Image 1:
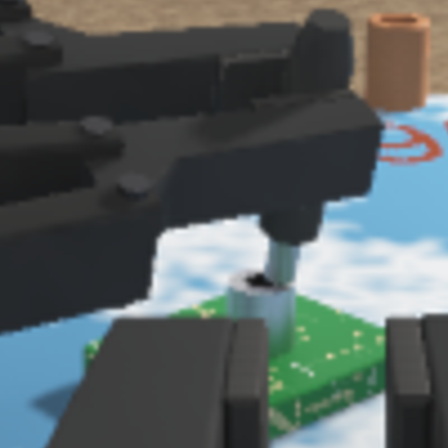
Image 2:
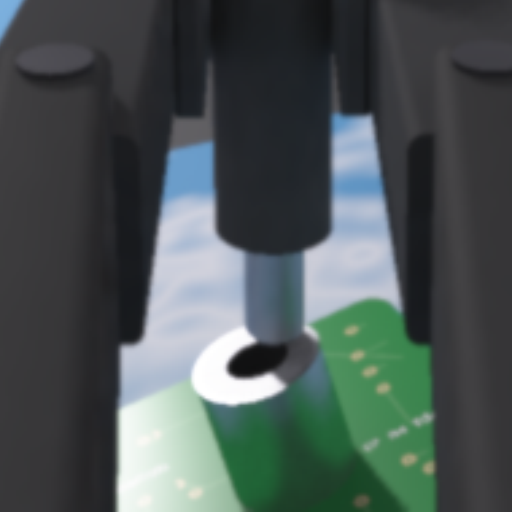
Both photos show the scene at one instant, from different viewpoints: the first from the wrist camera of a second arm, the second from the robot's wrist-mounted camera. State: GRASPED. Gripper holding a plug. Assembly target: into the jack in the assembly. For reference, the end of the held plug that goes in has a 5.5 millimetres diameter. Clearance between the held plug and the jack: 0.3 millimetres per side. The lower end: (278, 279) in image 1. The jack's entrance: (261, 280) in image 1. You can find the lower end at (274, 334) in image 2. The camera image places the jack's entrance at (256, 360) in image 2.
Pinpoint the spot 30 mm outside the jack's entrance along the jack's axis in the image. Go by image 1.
(265, 113)

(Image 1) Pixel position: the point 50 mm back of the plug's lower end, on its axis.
(328, 26)

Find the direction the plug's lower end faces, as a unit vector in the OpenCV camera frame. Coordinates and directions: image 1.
[-0.15, 0.79, 0.59]

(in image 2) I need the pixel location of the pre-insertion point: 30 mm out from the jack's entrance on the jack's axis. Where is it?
(154, 65)

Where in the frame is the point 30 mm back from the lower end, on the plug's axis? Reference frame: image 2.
(271, 27)

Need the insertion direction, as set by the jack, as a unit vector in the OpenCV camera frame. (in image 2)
[0.30, 0.92, 0.26]

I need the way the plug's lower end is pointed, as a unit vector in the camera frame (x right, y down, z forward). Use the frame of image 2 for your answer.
[0.02, 0.96, 0.27]

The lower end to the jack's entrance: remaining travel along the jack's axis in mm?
0.7 mm

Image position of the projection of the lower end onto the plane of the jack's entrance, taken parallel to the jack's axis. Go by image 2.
(276, 340)

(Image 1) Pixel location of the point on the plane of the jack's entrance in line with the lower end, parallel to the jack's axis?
(278, 282)

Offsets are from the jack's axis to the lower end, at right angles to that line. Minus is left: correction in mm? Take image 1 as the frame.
-2.9 mm

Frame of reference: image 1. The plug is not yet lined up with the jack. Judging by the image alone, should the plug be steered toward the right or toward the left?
Toward the left

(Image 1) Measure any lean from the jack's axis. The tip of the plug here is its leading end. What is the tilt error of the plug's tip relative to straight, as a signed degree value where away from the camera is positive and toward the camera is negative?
+14°

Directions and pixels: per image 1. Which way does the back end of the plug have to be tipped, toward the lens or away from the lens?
Away from the lens

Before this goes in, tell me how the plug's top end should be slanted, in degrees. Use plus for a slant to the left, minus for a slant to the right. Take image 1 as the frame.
+8°

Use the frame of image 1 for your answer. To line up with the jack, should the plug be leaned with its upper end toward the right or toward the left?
Its upper end should be leaned toward the left.

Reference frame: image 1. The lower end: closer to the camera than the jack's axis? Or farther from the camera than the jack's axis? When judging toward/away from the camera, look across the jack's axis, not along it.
Closer

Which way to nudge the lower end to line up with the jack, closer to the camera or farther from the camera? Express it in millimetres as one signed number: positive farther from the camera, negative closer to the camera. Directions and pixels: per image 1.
0.7

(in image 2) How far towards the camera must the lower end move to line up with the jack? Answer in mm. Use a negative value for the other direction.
1.8
